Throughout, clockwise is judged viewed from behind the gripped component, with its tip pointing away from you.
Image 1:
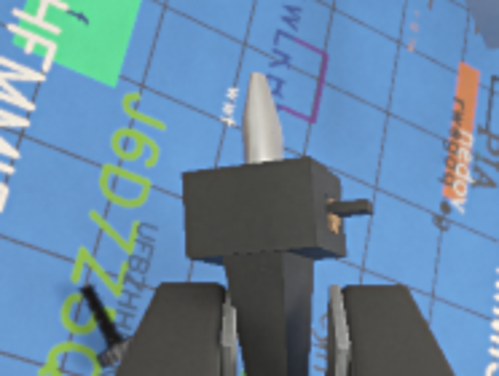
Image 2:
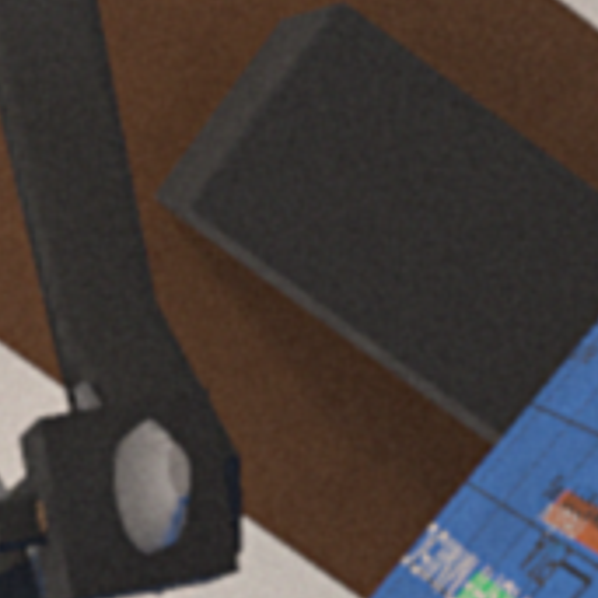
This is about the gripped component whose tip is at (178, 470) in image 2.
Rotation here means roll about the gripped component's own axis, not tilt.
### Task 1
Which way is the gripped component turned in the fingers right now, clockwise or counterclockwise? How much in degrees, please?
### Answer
counterclockwise, 16°
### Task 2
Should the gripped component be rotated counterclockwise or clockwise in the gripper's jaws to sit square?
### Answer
clockwise
